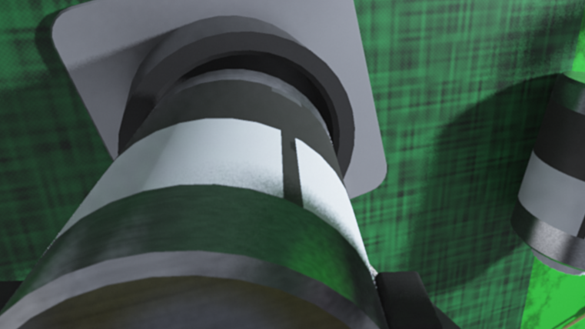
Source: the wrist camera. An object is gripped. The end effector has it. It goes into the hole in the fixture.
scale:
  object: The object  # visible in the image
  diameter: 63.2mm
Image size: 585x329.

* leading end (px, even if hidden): (238, 159)
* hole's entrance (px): (245, 149)
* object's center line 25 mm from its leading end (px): (232, 197)
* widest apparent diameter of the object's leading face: 178 px
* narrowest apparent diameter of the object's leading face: 159 px
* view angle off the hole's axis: 26°
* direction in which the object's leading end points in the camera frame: [-0.10, -0.36, 0.93]
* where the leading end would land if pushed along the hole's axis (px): (232, 139)

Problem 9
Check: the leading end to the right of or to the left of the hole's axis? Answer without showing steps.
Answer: left

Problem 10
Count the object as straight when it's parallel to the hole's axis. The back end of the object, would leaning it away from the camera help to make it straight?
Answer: Yes

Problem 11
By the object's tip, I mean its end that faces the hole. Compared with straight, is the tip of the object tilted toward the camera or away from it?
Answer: The tip is tilted 4° away from the camera.

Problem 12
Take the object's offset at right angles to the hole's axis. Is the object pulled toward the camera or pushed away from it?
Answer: pulled

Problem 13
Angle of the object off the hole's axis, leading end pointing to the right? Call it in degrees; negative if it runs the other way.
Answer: 11

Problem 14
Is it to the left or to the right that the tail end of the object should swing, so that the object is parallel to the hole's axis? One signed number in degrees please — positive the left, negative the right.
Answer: -11
